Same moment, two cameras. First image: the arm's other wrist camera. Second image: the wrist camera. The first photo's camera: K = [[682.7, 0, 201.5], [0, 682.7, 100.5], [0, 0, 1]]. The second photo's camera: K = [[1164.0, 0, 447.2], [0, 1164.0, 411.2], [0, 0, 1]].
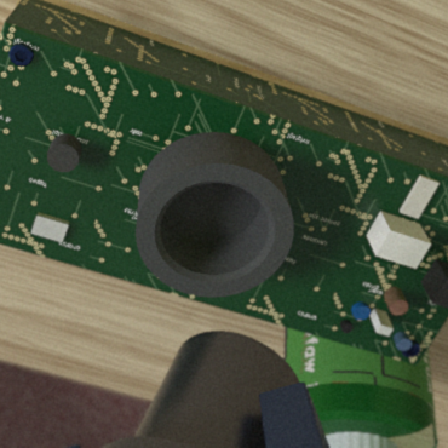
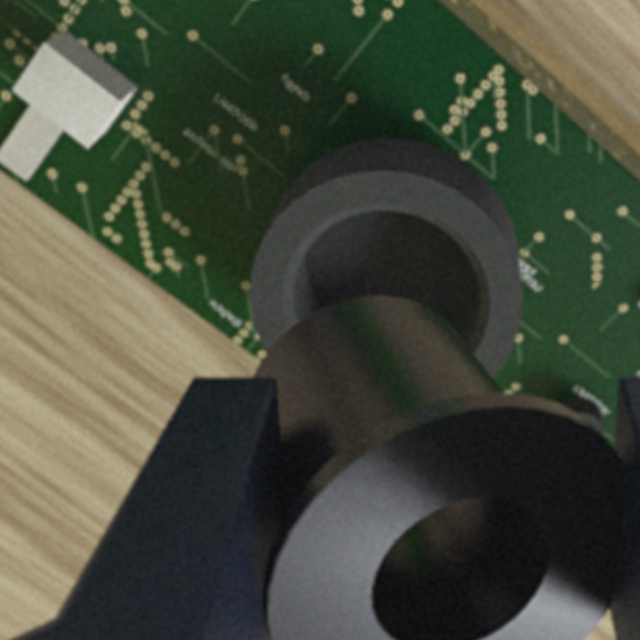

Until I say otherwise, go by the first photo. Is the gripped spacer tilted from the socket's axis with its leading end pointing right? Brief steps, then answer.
Leading end at [237, 383]
10 mm back along its center line: [218, 431]
If it were straight, that would be at [242, 432]
The difference has a component of 23.5 px left
At about 6.29 px/mm, that's 23.5 / 6.29 = 3.7 mm
Its tail end leans asin(3.7 / 10) = 22° that way, so its leading end points right
So: yes
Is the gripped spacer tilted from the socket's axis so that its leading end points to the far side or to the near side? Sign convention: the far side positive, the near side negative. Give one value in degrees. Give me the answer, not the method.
0
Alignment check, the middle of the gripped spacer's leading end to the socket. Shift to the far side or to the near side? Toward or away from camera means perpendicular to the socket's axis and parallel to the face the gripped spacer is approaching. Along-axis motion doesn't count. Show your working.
The first photo: leading end at [237, 383], socket at [215, 233]
The second photo: leading end at [361, 403], socket at [386, 304]
Let g be the gap along the axis, d the offset away from the first photo's camera, and s the offset to the right in the first photo
s ≈ 1.2 mm
In the first photo it looks 25.6 mm out along the axis: 0.57 g + 0.83 d - 0.01 s = 25.6
In the second photo it looks 9.9 mm out along the axis: 0.39 g - 0.92 d - 0.07 s = 9.9
Solving: g = 37.6 mm, d = 5.1 mm
So: near side
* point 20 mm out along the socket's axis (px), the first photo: [220, 292]
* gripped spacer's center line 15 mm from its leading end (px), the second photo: [412, 491]
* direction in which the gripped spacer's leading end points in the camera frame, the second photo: [-0.35, -0.51, 0.79]
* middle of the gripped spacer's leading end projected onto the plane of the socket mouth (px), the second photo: [385, 265]
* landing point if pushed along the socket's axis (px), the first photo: [222, 252]
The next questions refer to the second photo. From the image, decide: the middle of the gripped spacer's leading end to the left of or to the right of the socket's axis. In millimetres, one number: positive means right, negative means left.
-0.9
